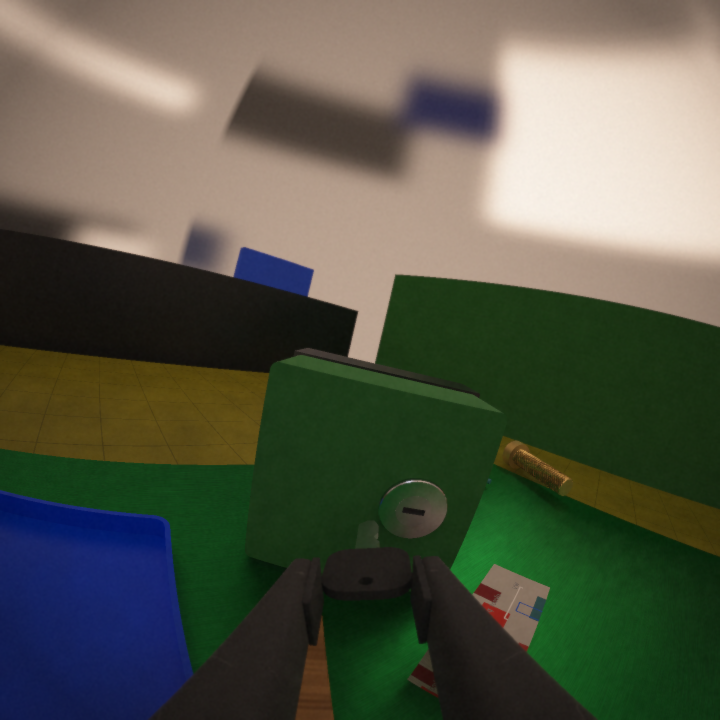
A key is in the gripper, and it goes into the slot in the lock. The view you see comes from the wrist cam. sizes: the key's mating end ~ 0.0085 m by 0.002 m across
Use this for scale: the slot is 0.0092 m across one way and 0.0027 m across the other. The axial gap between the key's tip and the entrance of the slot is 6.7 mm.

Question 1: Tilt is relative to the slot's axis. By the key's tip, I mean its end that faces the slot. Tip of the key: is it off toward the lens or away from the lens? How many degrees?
Away from the lens, 9°
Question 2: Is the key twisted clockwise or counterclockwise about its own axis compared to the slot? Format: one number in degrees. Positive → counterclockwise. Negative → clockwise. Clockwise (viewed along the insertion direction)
18
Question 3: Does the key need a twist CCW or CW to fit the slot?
It needs an 18° twist CW.
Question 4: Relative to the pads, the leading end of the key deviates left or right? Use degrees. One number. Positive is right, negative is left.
3
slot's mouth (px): (413, 511)
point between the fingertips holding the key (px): (366, 580)
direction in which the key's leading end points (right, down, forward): [0.06, 0.08, 0.99]
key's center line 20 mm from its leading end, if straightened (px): (370, 554)
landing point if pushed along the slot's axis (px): (370, 513)
